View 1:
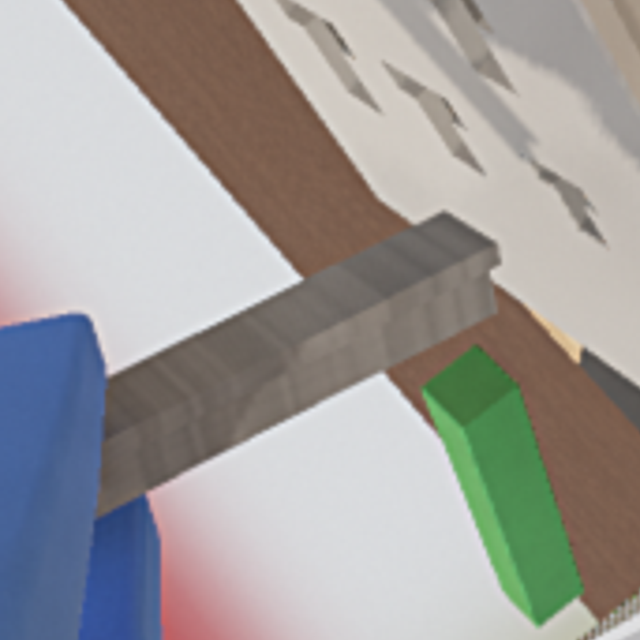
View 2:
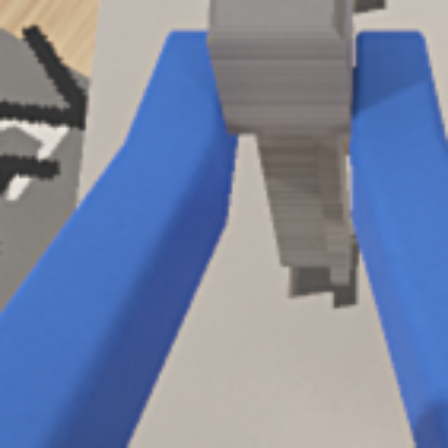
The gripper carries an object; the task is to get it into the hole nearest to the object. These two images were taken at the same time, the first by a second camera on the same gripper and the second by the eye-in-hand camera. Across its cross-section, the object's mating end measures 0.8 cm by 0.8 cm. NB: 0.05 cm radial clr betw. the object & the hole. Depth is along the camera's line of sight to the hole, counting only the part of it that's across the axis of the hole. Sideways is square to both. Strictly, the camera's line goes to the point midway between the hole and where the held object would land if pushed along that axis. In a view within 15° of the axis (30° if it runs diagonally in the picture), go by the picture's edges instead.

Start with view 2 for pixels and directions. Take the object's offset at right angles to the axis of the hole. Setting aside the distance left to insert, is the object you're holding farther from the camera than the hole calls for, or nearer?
Nearer
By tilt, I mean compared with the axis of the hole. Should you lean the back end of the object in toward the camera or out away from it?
away
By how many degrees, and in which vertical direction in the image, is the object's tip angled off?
13° down
